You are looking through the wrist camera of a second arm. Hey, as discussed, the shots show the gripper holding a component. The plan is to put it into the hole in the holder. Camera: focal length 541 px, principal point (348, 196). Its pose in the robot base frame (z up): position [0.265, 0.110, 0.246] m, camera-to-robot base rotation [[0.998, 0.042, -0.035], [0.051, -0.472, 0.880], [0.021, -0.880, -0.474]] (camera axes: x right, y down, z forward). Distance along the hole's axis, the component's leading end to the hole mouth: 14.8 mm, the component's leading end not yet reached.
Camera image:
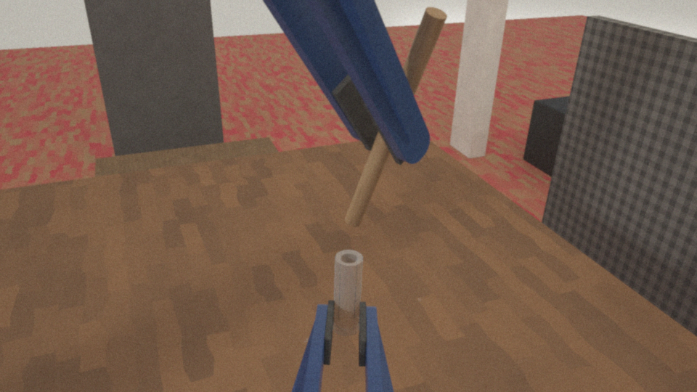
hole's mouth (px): (349, 257)
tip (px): (352, 220)
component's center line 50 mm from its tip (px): (407, 85)
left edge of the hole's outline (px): (340, 257)
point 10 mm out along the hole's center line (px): (350, 231)
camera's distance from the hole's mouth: 17.4 cm
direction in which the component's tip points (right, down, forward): [-0.26, 0.68, 0.69]
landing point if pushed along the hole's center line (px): (351, 260)
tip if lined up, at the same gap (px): (350, 217)
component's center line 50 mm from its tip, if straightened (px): (360, 56)

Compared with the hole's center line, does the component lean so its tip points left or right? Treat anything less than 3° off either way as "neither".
left

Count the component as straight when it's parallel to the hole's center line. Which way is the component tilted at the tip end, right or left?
Left

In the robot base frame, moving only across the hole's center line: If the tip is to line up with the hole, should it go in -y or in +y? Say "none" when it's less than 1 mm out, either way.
+y

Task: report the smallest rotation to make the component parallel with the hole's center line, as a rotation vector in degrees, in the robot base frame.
[-16, -14, 0]

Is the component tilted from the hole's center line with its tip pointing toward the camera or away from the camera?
away

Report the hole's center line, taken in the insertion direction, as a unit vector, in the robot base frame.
[-0.01, 0.00, -1.00]

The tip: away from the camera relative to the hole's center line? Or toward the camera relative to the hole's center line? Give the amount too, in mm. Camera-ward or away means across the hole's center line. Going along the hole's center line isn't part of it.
toward, 1.7 mm

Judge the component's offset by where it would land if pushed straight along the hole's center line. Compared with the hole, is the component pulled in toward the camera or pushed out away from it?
Pulled in
